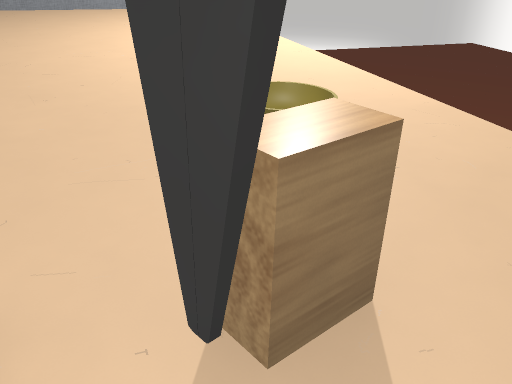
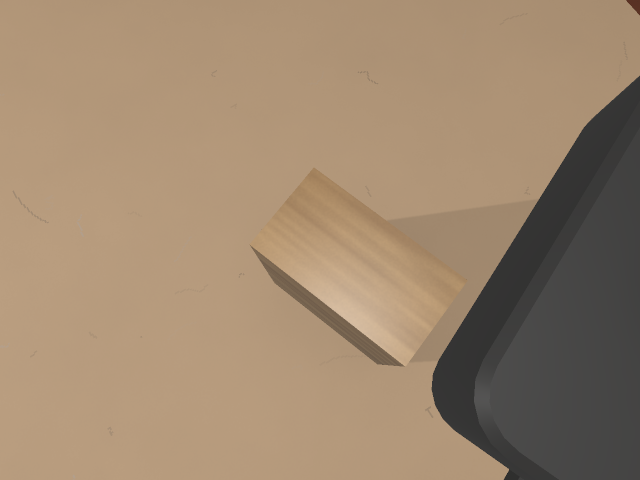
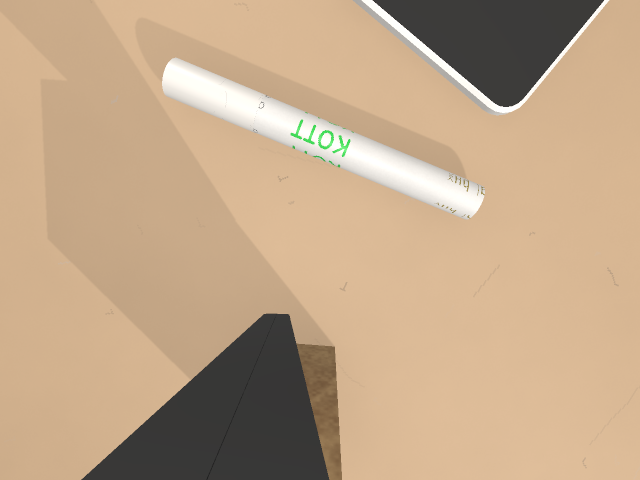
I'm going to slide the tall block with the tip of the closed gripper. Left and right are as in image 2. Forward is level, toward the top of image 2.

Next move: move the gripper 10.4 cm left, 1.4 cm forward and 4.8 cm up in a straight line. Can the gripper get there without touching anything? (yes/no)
no
